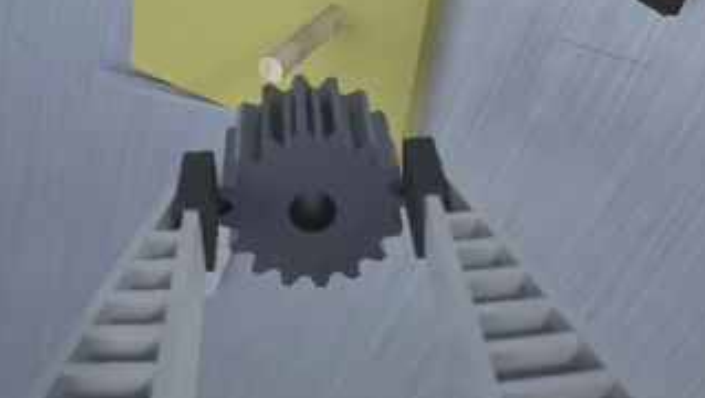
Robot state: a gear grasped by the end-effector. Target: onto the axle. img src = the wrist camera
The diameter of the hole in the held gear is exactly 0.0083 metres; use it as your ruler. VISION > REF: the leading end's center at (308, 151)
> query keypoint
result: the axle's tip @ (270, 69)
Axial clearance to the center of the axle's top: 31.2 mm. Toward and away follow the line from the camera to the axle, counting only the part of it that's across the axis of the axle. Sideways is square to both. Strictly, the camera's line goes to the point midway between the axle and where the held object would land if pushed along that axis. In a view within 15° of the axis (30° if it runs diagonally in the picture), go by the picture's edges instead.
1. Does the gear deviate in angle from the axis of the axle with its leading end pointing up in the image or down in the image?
up
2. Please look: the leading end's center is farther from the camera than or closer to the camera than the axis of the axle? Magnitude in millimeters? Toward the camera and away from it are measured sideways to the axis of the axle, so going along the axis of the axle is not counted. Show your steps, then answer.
Leading end at (308, 151), axle at (270, 69)
Gap along the axis ≈ 31.2 mm
Pushed straight on, it lands at (377, 83)
Its miss has a component of 71.2 px closer to the camera
Scale that way ≈ 3.57 px/mm
Offset = 71.2 / 3.57 = 19.9 mm
Final answer: closer, 19.9 mm
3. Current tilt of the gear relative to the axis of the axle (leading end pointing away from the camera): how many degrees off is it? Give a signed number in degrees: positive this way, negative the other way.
+23
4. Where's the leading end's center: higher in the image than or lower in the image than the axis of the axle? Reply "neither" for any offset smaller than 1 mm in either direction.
lower
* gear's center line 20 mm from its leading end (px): (312, 207)
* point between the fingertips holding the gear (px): (310, 175)
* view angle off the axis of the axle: 40°
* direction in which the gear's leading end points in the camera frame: [-0.01, -0.34, 0.94]
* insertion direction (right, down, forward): [0.49, -0.35, 0.80]
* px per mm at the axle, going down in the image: 4.4
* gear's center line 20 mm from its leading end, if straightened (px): (254, 204)
